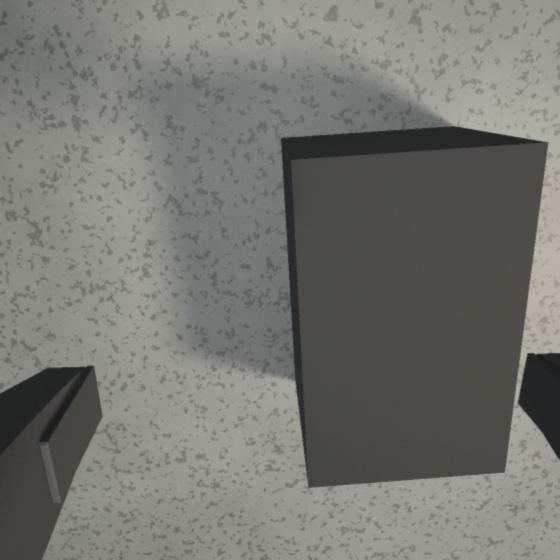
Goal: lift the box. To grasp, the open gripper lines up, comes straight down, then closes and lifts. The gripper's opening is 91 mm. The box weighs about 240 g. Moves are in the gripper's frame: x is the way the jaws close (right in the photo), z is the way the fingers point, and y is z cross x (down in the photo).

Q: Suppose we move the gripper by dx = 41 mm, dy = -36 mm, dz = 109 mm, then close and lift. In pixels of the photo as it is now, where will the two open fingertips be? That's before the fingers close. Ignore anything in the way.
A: (275, 154) and (501, 151)

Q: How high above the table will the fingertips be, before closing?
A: 45 mm

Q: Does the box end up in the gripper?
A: Yes.

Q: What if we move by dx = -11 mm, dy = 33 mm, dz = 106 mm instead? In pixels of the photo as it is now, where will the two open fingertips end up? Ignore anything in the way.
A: (158, 317) and (365, 312)

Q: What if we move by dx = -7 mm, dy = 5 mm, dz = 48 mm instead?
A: (127, 316) and (421, 309)

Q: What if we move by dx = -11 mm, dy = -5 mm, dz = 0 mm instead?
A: (43, 373) and (475, 360)

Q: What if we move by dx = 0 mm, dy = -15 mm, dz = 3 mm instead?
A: (93, 321) and (525, 310)

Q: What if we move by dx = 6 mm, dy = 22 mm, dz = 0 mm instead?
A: (140, 471) and (532, 457)
